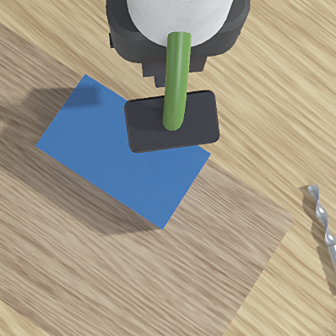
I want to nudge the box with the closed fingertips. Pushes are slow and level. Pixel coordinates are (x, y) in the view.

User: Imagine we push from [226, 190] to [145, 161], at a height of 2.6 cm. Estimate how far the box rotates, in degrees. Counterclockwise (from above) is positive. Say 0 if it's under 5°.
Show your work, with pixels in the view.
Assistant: In the view, it goes mostly left.
The center of mass is at [124, 153].
The push's line passes through the center of mass.
Pushing left, through the center of mass, slides it with almost no turn.
Answer: 0
